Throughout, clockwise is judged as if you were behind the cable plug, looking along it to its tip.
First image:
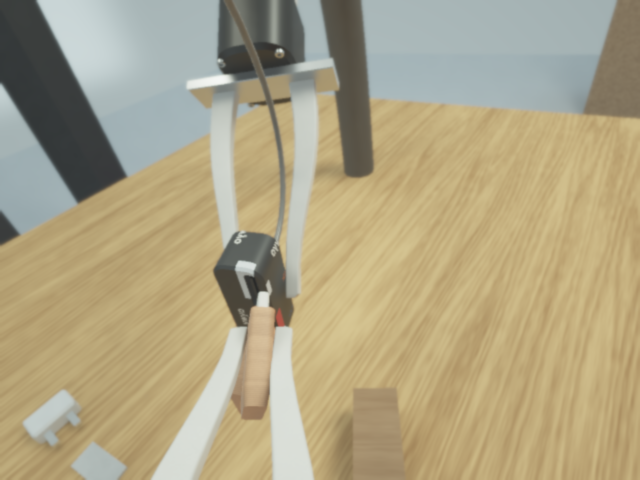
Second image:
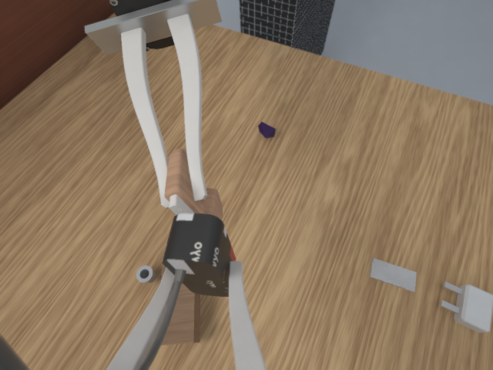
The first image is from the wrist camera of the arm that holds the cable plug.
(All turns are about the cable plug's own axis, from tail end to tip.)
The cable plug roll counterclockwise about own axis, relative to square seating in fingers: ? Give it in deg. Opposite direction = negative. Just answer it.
-11.2
